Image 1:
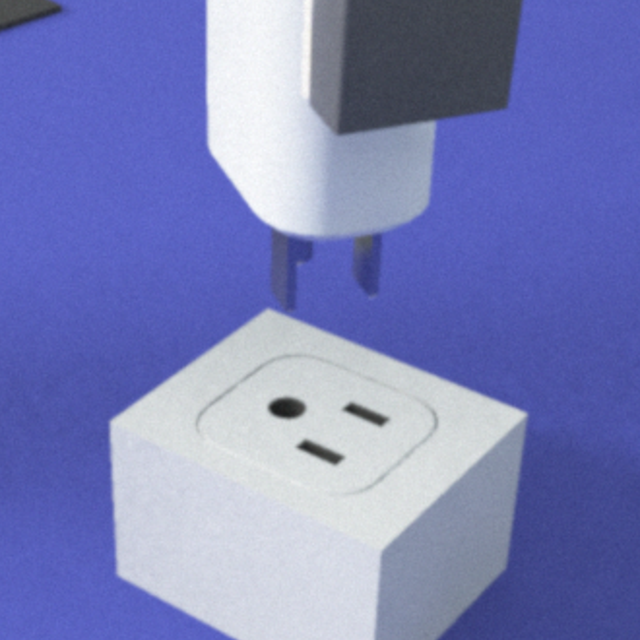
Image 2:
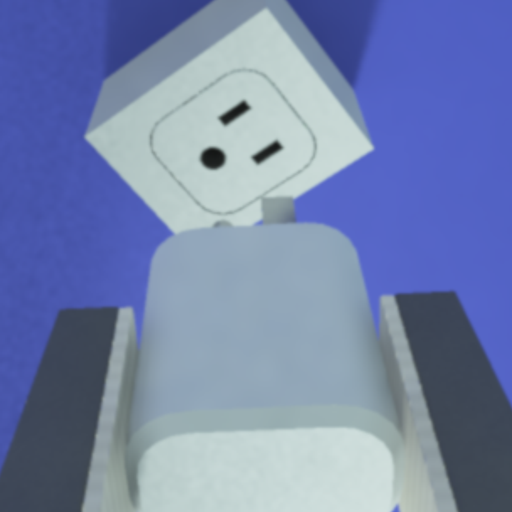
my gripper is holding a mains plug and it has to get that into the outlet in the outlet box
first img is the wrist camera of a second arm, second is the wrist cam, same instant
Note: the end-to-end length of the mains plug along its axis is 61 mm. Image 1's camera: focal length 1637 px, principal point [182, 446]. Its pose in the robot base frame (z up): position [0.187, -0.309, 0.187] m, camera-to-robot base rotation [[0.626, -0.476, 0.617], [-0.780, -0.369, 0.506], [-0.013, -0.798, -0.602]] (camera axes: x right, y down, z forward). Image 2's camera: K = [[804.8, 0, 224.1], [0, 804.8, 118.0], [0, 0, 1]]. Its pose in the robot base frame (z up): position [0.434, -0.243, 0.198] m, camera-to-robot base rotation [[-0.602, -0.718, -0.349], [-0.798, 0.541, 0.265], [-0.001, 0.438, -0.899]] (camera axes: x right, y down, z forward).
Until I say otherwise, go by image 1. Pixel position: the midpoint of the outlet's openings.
[316, 421]

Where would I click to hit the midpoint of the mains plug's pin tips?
[311, 277]

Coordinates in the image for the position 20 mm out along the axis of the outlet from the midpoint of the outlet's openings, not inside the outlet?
[321, 315]

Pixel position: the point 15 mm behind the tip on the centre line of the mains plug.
[314, 186]

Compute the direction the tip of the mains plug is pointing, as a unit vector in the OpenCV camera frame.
[0.01, 0.80, 0.60]

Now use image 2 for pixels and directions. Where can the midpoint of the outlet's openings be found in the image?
[233, 144]

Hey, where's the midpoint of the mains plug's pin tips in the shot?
[252, 227]

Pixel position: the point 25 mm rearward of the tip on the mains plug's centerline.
[256, 308]

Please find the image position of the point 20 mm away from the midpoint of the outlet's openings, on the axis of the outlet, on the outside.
[234, 189]

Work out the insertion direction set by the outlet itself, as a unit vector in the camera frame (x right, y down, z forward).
[0.00, -0.44, 0.90]

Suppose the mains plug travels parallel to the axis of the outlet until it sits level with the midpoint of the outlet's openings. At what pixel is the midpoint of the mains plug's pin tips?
[248, 156]

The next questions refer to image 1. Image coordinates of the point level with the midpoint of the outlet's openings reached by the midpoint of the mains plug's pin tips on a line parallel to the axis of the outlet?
[304, 437]

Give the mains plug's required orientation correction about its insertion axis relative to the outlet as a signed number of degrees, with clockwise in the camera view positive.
-34°

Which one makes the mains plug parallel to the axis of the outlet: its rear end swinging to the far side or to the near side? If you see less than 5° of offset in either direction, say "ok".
ok

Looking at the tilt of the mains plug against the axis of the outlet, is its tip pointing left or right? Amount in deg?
0°

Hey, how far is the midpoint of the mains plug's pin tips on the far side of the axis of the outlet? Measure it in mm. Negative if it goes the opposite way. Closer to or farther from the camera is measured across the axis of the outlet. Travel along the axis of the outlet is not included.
-4.4

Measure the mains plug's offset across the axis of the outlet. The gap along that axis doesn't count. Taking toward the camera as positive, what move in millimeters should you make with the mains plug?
-4.4 mm

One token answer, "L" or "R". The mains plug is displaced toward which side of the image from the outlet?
L

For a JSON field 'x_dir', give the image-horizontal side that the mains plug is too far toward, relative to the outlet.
left

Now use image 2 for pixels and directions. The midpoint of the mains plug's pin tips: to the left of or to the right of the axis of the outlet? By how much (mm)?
right, 3.4 mm

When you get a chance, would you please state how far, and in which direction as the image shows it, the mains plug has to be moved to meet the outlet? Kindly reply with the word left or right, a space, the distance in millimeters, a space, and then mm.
left 3.4 mm
